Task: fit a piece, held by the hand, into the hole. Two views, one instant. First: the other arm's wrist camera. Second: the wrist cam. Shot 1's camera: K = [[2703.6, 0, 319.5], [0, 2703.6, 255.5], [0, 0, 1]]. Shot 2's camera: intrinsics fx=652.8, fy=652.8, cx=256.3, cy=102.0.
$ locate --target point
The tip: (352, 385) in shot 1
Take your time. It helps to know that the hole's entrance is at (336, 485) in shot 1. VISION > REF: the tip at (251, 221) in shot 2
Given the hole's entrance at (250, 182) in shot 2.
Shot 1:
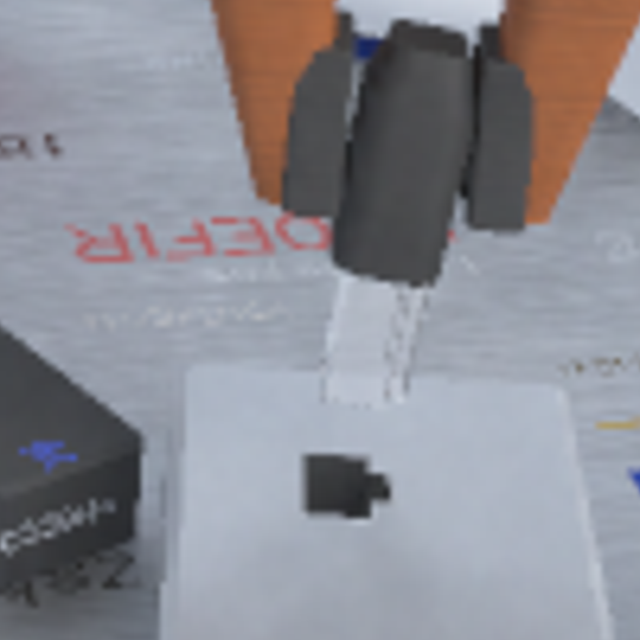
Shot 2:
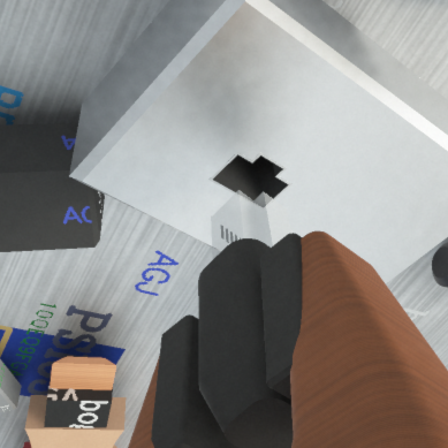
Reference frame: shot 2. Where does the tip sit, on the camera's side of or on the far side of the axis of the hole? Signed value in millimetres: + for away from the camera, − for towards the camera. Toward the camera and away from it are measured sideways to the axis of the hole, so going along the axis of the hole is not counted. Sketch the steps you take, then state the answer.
Shot 2: tip at (251, 221), hole at (250, 182)
Shot 1: tip at (352, 385), hole at (336, 485)
Let g be the gap along the axis, d the offset away from shot 2's camera, and s the offset to the right in shot 2
s ≈ -0.9 mm
In shot 2 it looks 6.3 mm out along the axis: 0.68 g + 0.74 d = 6.3
In shot 1 it looks 10.8 mm out along the axis: 0.84 g - 0.43 d - 0.34 s = 10.8
Solving: g = 11.5 mm, d = -2.0 mm
So: -2.0
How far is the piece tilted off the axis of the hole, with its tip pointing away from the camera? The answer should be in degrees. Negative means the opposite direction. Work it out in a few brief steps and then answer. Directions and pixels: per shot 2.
Tip at (251, 221)
30 mm back along its center line: (270, 368)
If it were straight, that would be at (277, 397)
The difference has a component of 25.8 px towards the camera
At about 4.6 px/mm, that's 25.8 / 4.6 = 5.6 mm
Its back end leans asin(5.6 / 30) = 11° that way, so its tip points away from the camera
So: 11
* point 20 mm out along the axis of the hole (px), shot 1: (353, 326)
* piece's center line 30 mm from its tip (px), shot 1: (412, 122)
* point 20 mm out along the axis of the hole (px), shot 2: (264, 270)
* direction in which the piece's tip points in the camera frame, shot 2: [-0.08, -0.42, 0.91]
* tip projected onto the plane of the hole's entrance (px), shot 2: (244, 174)
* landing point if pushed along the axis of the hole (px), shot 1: (343, 475)
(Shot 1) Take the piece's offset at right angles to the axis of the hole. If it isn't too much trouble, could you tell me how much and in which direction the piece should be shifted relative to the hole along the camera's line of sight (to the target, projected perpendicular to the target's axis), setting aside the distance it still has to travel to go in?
2.2 mm toward the camera
